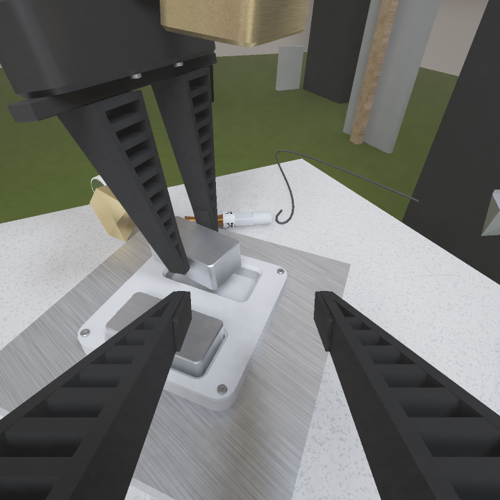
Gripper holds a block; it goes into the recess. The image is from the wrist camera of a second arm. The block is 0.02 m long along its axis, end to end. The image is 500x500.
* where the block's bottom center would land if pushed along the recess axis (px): (197, 266)
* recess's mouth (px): (212, 272)
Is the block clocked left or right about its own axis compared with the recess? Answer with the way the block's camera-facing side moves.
left
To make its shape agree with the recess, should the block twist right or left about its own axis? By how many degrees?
right, 13.7°
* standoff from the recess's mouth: 3.7 mm
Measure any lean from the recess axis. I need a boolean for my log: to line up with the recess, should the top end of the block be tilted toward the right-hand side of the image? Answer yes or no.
yes
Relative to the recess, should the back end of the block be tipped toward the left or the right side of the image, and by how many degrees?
Toward the right side, 5.6 degrees
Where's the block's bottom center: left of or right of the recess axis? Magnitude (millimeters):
left, 10.1 mm
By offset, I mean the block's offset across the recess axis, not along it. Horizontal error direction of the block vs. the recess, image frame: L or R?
L
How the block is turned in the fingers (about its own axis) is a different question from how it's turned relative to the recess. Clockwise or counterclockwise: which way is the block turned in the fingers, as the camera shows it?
clockwise
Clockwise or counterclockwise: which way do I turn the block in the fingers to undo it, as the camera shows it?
counterclockwise
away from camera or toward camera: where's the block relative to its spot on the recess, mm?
away from camera, 7.1 mm
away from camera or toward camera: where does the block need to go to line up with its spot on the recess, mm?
toward camera, 7.1 mm
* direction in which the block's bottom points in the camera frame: [0.05, 0.77, 0.64]
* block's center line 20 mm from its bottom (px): (191, 238)
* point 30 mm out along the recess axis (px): (211, 236)
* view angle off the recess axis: 47.1°
